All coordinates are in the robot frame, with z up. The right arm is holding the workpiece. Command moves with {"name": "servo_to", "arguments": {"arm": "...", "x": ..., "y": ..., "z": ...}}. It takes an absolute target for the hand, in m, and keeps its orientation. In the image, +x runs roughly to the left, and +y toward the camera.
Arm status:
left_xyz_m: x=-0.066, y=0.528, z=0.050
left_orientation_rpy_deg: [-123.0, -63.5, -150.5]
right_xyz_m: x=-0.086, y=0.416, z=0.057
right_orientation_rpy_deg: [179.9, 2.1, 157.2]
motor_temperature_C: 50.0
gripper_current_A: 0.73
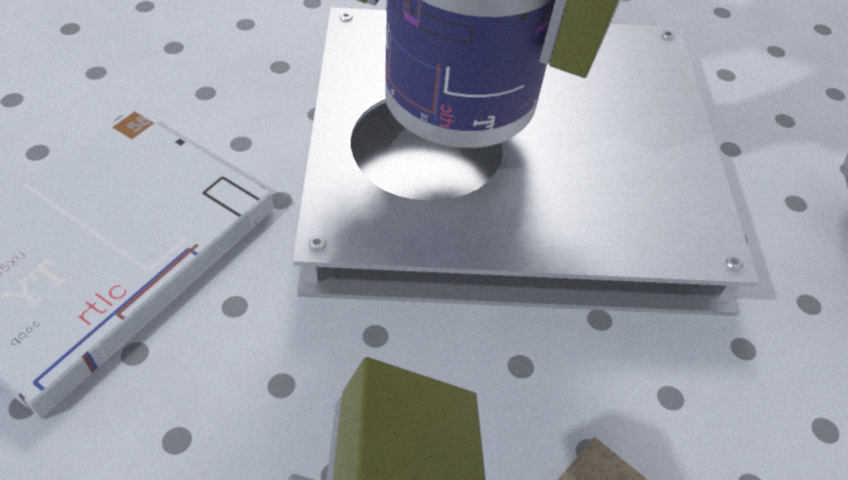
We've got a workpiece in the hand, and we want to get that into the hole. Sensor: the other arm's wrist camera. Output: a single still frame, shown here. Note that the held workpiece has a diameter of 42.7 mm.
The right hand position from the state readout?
x=-0.086, y=0.416, z=0.057
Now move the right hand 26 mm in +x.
{"name": "servo_to", "arguments": {"arm": "right", "x": -0.060, "y": 0.416, "z": 0.057}}
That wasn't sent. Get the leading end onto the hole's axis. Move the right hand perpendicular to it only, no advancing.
{"name": "servo_to", "arguments": {"arm": "right", "x": -0.077, "y": 0.422, "z": 0.057}}
